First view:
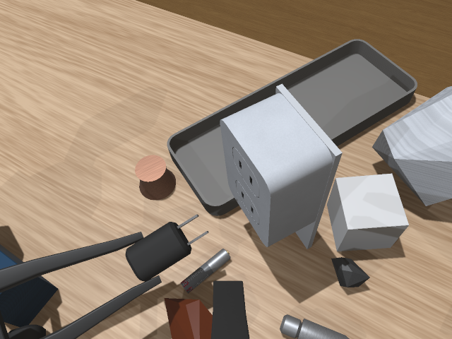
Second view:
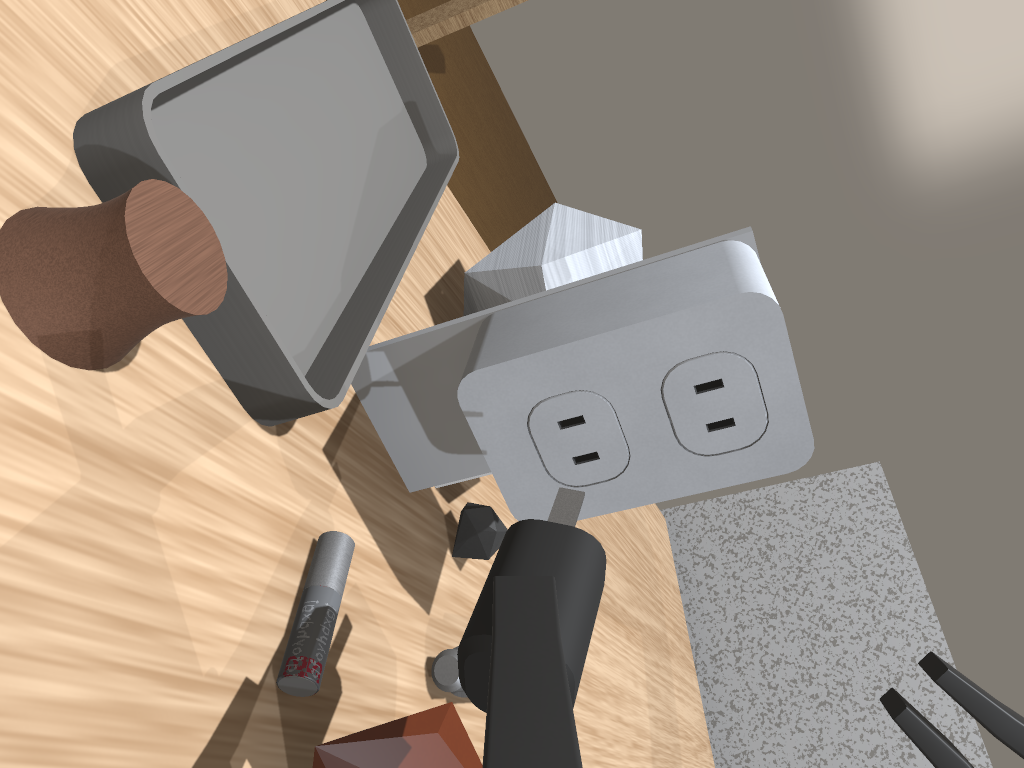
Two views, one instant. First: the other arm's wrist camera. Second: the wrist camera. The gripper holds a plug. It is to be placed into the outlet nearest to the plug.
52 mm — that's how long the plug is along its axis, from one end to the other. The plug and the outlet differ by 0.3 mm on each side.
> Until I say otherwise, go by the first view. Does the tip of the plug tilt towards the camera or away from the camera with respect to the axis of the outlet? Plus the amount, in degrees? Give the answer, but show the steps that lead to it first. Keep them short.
If it were straight, the plug would be seen about 86° from end-on
It's seen about 95° from end-on
Its rear end leans 95 - 86 = 9° away from the camera, so its tip points towards the camera
Final answer: 9° towards

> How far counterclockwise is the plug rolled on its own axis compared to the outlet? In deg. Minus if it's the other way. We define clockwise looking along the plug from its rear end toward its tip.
-22

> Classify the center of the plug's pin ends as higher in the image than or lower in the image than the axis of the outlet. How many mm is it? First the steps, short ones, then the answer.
Tip at (203, 223), outlet at (247, 202)
Gap along the axis ≈ 32.7 mm
Pushed straight in, it lands at (246, 201)
Its miss has a component of 1.7 px up in the image
Scale that way ≈ 1.49 px/mm
Offset = 1.7 / 1.49 = 1.1 mm
Final answer: 1.1 mm higher

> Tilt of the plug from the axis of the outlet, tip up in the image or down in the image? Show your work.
Tip at (203, 223)
50 mm back along its center line: (138, 264)
If it were straight, that would be at (132, 259)
The difference has a component of 6.7 px down in the image
At about 1.56 px/mm, that's 6.7 / 1.56 = 4.3 mm
Its rear end leans asin(4.3 / 50) = 5° that way, so its tip points up in the image
Final answer: up
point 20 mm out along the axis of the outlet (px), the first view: (221, 215)
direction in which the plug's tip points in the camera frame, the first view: [0.85, -0.53, 0.03]
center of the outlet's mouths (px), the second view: (578, 440)
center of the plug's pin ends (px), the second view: (571, 510)
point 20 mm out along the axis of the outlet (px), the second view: (575, 482)
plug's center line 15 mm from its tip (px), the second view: (557, 553)
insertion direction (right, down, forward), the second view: [0.12, -0.49, 0.86]
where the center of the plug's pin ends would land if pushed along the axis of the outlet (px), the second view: (577, 437)

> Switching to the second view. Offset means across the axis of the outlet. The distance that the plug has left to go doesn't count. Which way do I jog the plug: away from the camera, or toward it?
away

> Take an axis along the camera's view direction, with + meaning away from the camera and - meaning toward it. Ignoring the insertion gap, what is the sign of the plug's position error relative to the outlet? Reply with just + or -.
-
